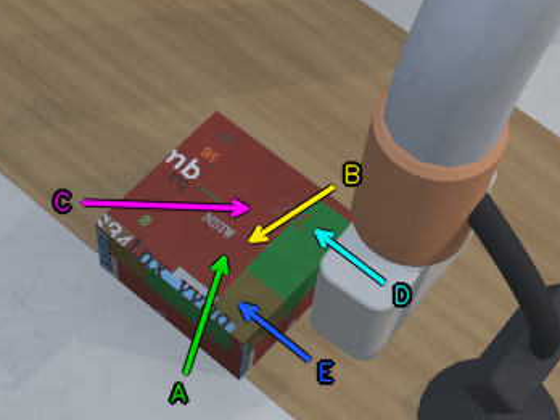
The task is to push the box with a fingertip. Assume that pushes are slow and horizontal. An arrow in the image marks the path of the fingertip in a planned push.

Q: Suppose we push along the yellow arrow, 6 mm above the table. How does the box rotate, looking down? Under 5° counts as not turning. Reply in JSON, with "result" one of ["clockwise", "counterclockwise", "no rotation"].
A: {"result": "no rotation"}
